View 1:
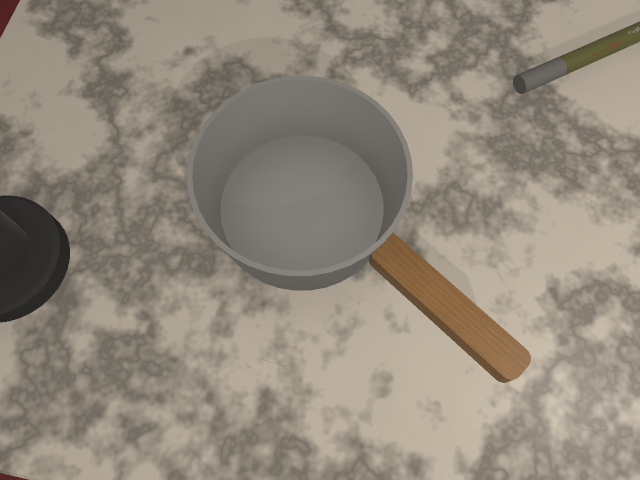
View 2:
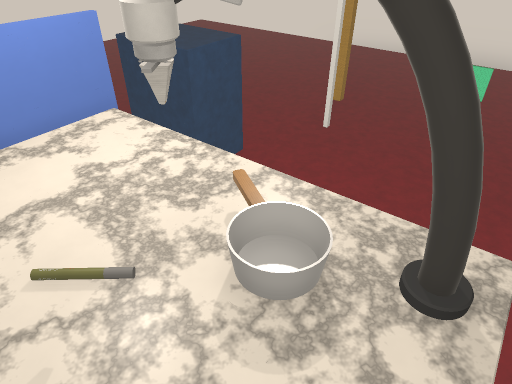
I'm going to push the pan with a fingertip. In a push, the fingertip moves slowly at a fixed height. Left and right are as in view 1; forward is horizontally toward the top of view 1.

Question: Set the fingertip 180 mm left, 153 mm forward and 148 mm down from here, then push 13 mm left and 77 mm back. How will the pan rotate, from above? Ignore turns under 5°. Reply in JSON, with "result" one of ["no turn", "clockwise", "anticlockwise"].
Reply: {"result": "no turn"}
